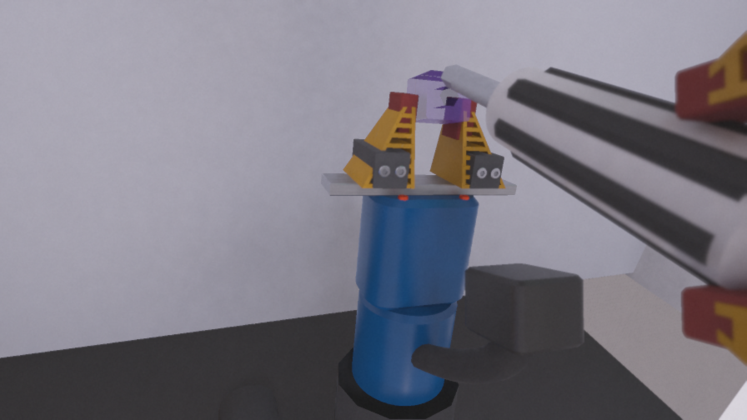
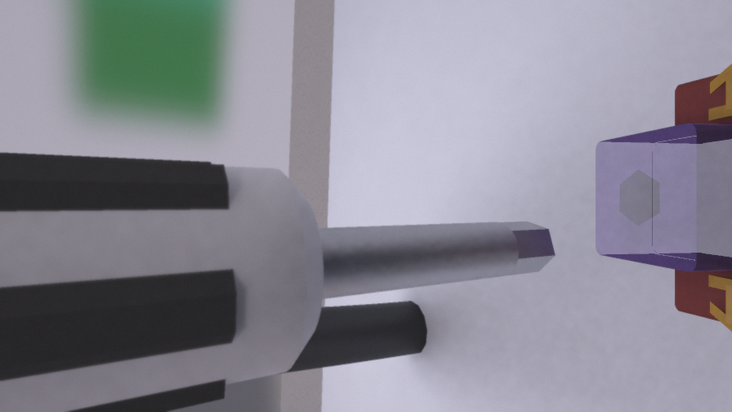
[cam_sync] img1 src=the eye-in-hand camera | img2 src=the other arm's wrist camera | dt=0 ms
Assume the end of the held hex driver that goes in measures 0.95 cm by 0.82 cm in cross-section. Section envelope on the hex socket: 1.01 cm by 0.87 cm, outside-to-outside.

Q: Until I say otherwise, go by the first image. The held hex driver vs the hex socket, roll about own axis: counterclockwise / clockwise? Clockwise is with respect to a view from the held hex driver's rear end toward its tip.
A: Counterclockwise

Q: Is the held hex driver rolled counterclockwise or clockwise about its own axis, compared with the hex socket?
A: Counterclockwise

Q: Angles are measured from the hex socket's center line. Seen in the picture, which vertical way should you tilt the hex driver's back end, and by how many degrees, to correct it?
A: Up, 20°

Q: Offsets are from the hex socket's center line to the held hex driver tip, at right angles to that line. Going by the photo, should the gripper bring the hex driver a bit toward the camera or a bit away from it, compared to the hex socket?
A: A bit away from the camera, 7 mm.

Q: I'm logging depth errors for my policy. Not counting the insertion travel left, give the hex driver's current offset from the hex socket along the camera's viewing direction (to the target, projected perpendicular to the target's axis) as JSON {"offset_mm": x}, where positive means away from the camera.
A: {"offset_mm": -7}
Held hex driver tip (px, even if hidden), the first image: (450, 75)
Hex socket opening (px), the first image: (449, 96)
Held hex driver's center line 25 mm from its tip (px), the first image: (481, 89)
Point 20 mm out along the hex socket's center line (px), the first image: (473, 90)
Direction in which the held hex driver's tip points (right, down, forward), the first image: [-0.29, -0.48, 0.83]
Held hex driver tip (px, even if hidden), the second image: (535, 245)
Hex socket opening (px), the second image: (638, 197)
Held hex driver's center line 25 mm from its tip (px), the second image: (427, 254)
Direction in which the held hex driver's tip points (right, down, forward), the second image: [0.88, 0.00, 0.48]
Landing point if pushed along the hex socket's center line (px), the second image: (614, 244)
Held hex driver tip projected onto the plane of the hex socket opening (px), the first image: (432, 81)

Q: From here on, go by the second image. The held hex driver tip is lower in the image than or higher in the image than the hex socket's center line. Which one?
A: Lower

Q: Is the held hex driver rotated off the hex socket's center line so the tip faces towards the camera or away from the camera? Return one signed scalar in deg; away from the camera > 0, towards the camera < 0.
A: 21

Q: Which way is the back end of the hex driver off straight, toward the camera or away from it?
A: Toward the camera, by 21°.
